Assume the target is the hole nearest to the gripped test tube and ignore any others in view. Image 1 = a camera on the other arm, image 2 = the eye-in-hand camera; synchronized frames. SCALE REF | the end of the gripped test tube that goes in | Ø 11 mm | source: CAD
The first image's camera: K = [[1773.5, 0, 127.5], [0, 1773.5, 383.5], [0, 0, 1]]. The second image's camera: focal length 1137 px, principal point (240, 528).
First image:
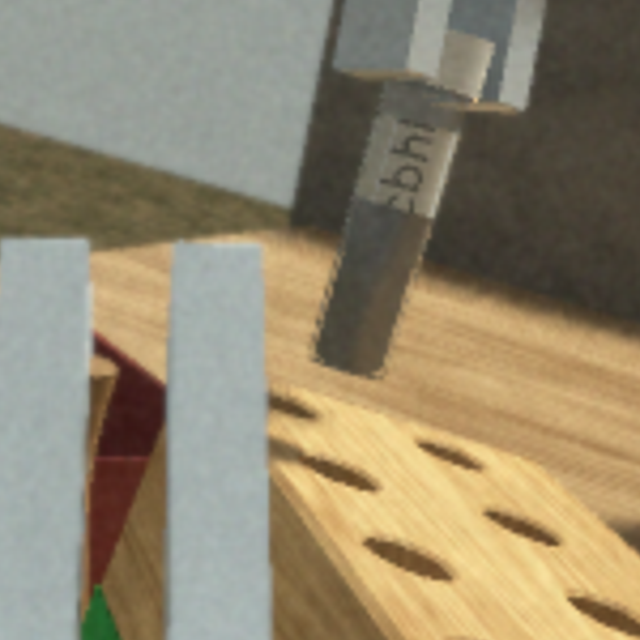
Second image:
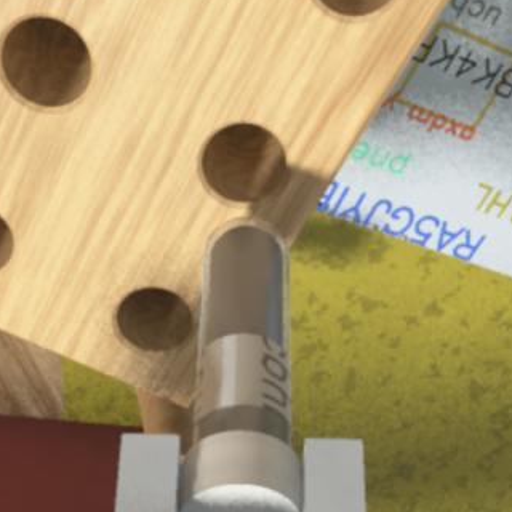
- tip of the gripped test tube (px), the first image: (345, 369)
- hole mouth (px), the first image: (338, 470)
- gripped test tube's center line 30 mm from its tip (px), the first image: (409, 152)
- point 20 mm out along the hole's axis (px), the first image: (395, 333)
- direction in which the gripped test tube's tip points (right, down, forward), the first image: [-0.27, 0.95, 0.14]
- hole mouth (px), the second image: (244, 166)
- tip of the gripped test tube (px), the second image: (246, 248)
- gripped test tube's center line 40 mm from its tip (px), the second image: (241, 481)
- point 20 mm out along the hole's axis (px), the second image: (242, 242)
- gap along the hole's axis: 12.6 mm
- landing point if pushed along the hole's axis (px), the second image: (247, 201)
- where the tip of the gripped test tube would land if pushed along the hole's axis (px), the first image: (310, 453)

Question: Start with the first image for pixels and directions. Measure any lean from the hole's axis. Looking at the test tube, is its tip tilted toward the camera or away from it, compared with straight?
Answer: toward

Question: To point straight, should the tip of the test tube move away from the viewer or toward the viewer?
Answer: away

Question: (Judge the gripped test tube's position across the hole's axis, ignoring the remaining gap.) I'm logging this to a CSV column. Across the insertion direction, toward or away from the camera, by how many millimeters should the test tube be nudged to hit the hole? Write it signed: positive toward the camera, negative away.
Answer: 2.8

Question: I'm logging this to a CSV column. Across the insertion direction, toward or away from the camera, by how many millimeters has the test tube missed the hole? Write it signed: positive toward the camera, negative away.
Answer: -2.8

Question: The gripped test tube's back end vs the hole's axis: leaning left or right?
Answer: left

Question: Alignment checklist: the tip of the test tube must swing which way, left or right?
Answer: left

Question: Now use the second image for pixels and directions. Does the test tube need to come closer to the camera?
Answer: Yes.

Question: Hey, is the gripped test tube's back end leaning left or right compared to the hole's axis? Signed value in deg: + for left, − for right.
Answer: 0.2
